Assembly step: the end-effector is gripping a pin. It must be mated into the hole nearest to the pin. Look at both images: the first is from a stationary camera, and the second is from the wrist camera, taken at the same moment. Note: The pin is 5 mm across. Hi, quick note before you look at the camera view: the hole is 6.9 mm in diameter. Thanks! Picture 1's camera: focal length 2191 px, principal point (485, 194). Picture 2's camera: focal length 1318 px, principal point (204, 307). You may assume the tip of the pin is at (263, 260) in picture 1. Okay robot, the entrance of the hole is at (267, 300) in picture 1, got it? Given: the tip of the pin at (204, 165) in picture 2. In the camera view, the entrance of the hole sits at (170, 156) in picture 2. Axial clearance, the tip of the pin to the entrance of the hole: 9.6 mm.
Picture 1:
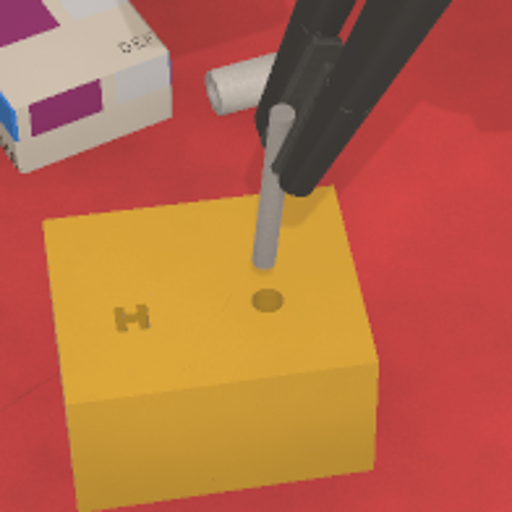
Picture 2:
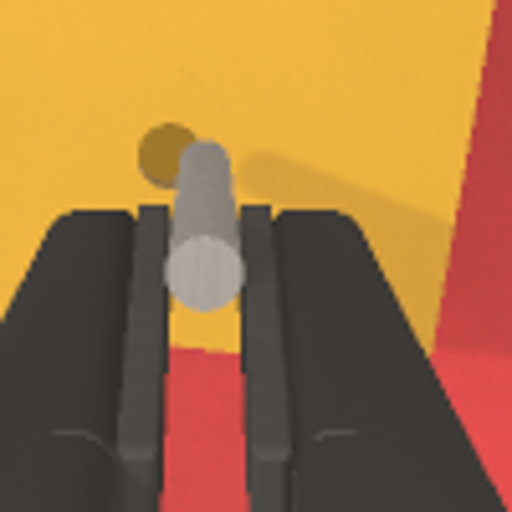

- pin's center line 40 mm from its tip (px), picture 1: (280, 132)
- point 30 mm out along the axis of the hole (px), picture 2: (189, 185)
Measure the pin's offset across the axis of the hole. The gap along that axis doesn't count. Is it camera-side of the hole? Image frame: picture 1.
No.
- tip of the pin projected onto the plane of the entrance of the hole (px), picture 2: (197, 157)
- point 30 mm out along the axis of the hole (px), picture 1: (266, 202)
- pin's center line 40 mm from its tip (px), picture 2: (204, 255)
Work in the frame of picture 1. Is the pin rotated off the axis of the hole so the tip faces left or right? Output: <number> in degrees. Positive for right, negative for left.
-5.1
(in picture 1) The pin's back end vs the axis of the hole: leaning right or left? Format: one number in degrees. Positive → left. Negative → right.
-5.1
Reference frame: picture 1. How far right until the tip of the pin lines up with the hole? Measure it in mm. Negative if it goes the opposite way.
1
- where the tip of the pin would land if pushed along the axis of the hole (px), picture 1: (264, 290)
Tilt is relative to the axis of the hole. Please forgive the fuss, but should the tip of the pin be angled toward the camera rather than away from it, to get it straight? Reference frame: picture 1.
Yes
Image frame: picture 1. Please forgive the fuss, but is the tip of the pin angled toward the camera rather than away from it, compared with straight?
No
